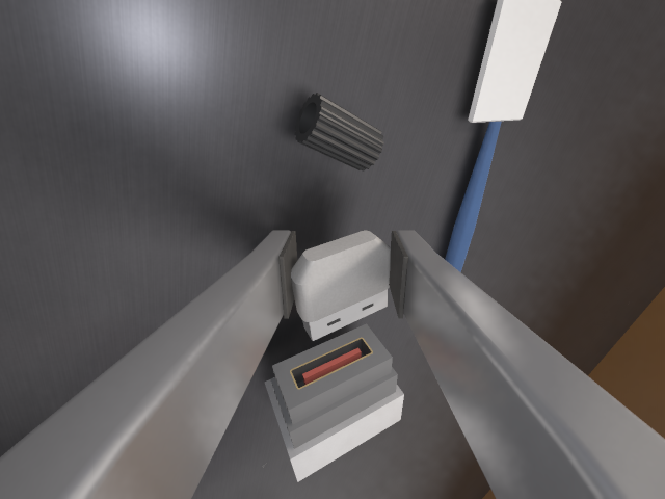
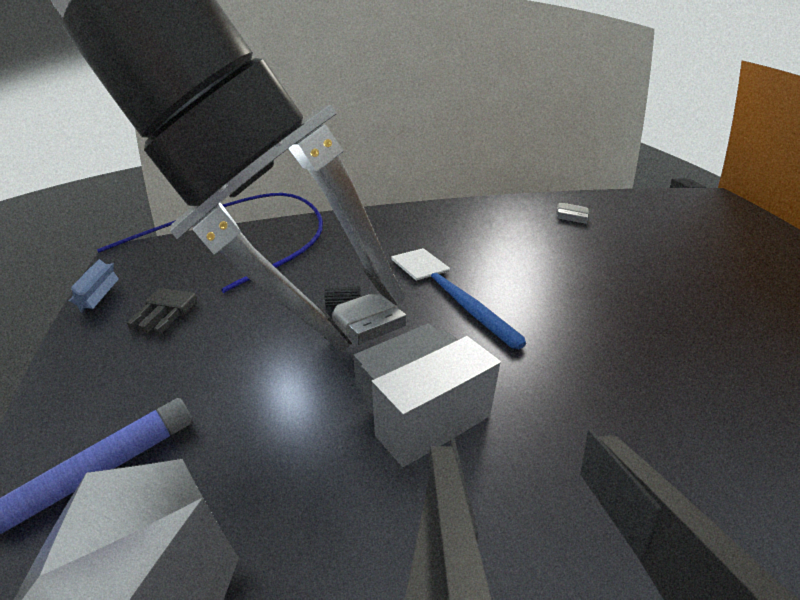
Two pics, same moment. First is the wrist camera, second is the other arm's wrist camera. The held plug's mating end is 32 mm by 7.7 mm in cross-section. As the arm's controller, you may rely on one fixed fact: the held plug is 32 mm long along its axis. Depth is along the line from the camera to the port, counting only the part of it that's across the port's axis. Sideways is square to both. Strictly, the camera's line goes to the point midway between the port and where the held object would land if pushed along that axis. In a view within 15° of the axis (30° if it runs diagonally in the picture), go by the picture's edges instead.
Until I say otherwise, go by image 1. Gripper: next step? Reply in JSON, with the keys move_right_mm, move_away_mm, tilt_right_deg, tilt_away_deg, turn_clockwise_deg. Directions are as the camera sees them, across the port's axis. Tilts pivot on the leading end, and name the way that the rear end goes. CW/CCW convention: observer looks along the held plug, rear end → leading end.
{"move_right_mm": -6.9, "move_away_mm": -3.9, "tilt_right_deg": 2, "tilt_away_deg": -2, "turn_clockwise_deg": 1}

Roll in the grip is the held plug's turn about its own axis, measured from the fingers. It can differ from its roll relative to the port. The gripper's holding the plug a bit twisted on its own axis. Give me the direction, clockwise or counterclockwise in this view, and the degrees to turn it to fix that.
Clockwise, 29°

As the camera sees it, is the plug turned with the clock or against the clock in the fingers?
against
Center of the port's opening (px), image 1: (332, 361)
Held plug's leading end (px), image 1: (346, 316)
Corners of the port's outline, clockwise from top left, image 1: (291, 370), (361, 338), (371, 352), (298, 388)
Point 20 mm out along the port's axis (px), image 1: (329, 328)
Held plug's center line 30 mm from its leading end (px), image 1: (341, 250)
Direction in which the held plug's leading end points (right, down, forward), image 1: [0.07, 0.83, 0.55]
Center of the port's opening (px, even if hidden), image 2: (392, 354)
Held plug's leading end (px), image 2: (383, 329)
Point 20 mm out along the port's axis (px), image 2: (371, 334)
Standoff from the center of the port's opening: 2.13 cm
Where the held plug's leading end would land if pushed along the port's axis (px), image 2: (405, 349)
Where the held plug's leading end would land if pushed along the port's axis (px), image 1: (348, 352)
